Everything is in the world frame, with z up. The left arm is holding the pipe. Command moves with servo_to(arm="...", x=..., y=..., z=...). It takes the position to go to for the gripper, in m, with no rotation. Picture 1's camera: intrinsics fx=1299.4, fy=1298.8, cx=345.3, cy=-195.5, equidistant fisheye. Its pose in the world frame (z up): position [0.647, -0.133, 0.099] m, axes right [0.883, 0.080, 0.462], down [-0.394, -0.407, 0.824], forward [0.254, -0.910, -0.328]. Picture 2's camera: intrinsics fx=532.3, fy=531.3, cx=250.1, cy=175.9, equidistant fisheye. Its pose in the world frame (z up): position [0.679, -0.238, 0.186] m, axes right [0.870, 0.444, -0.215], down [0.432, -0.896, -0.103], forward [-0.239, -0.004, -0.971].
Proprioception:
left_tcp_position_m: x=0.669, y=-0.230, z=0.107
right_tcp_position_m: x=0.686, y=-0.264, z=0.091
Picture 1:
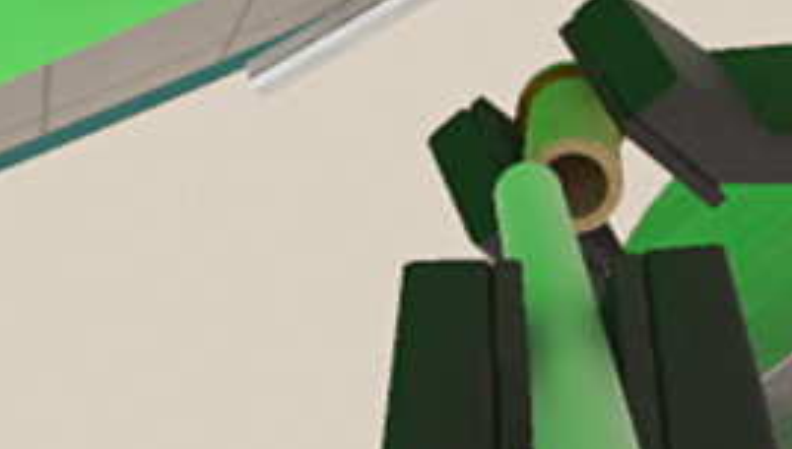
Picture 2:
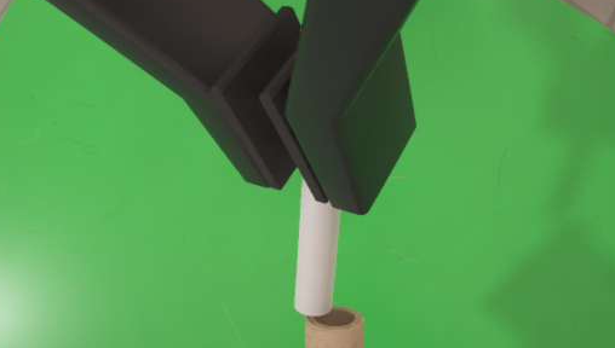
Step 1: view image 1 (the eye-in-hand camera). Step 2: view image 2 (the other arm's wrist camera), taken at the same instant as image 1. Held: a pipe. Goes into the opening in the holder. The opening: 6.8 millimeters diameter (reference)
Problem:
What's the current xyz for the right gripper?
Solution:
x=0.686, y=-0.264, z=0.091
